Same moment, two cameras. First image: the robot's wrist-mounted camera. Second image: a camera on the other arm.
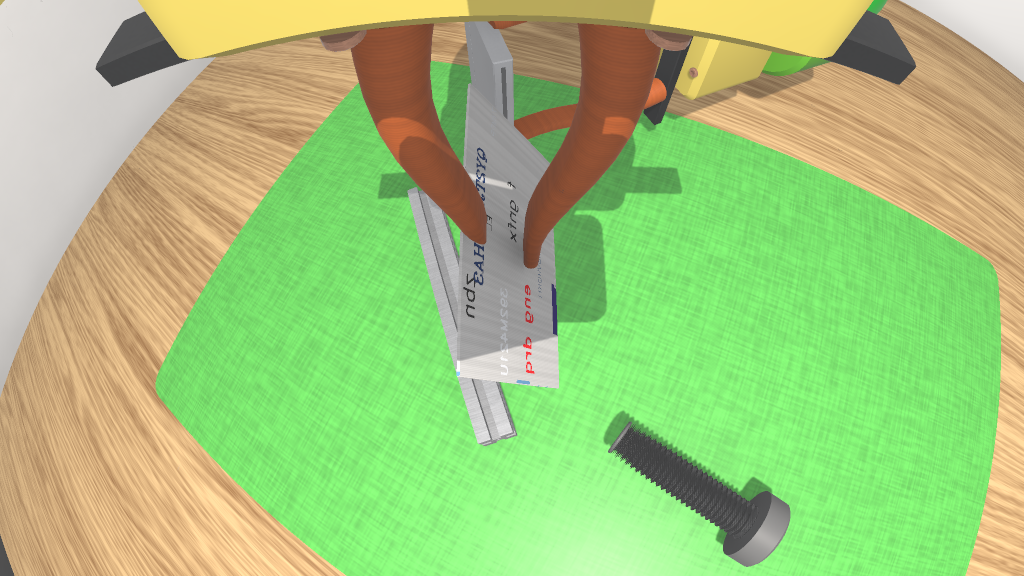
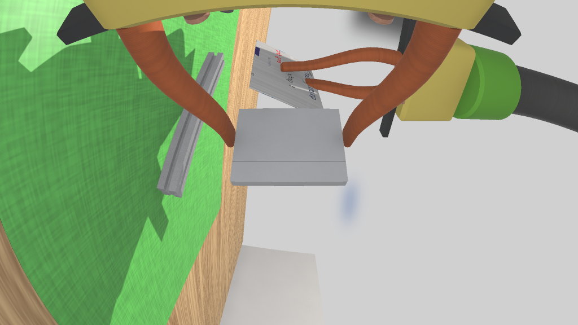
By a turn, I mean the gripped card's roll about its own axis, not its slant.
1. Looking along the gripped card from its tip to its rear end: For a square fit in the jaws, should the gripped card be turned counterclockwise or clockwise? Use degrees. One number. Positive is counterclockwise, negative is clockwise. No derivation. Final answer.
31
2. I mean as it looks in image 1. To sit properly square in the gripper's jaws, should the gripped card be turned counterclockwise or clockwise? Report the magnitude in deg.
clockwise, 31°
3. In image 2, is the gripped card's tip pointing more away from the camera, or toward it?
toward
